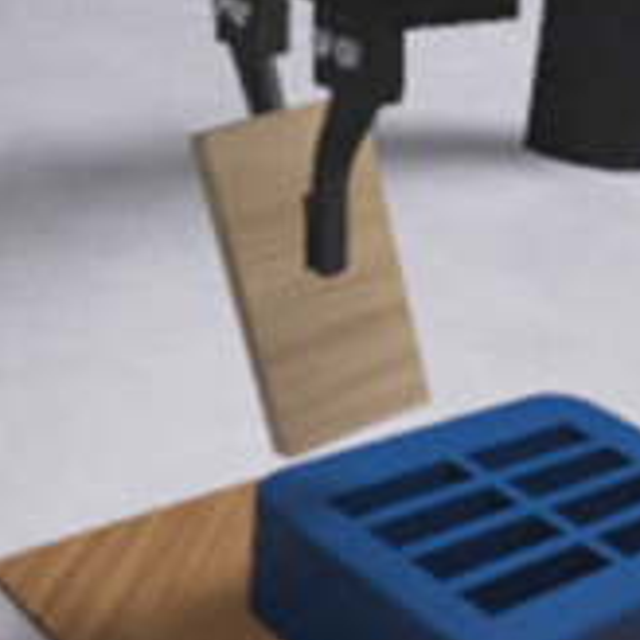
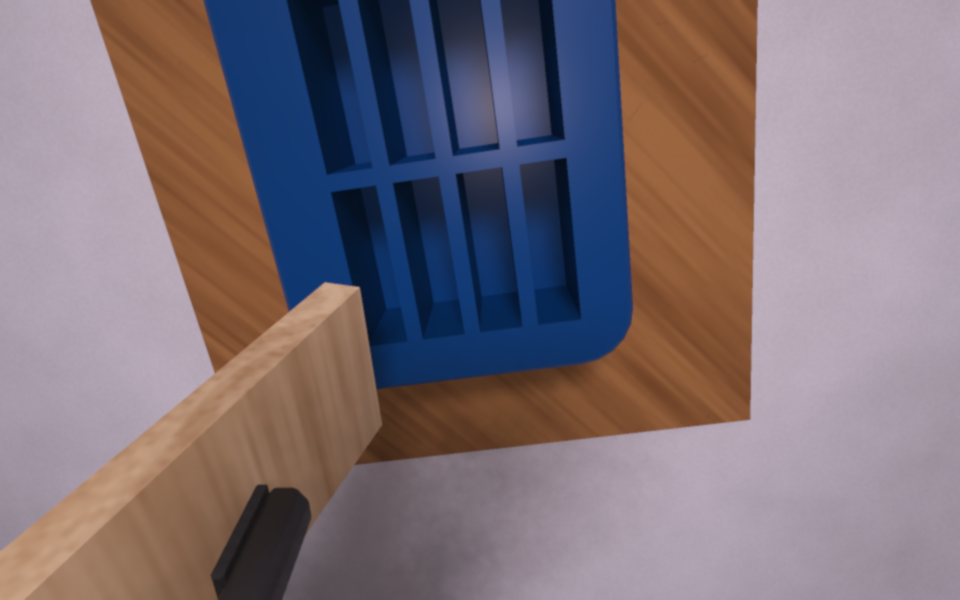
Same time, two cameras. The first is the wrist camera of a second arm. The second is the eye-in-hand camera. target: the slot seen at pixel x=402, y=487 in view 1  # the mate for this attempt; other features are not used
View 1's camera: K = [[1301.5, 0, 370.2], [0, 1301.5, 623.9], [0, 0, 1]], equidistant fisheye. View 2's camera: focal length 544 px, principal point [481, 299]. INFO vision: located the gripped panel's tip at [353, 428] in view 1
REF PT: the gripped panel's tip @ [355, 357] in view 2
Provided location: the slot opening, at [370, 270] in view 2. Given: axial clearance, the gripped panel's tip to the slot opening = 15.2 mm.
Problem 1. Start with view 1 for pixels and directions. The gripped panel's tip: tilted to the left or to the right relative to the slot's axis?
right

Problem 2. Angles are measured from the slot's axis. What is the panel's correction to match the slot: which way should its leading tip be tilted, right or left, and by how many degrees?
Left, 19 degrees

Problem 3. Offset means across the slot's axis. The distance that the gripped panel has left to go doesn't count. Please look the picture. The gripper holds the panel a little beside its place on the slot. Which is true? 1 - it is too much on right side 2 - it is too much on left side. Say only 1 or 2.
2

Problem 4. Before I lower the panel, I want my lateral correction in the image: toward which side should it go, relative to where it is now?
The right.
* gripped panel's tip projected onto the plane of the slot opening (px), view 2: [372, 327]

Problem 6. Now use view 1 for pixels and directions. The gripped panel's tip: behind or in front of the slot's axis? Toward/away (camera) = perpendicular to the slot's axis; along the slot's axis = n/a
in front

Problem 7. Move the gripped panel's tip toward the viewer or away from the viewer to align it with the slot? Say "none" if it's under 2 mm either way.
away
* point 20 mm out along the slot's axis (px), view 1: [414, 396]
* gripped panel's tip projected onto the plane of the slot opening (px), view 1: [346, 498]
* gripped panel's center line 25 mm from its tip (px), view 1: [322, 300]
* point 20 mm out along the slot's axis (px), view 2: [346, 301]

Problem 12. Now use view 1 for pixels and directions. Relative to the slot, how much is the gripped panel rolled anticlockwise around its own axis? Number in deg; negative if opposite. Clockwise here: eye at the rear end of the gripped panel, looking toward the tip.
-8
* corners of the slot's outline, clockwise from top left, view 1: [321, 499], [448, 458], [479, 477], [352, 520]

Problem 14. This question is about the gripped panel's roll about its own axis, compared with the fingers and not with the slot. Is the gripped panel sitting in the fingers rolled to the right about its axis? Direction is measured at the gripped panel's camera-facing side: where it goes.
yes
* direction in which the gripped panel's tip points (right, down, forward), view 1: [0.22, 0.88, 0.43]

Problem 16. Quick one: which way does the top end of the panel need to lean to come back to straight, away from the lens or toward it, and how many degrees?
Toward the lens, 8°

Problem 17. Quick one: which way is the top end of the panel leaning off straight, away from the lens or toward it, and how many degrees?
Away from the lens, 8°
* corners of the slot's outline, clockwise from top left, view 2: [330, 192], [376, 185], [407, 341], [366, 346]

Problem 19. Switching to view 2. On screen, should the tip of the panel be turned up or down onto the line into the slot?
down

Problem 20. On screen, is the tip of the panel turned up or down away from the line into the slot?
up
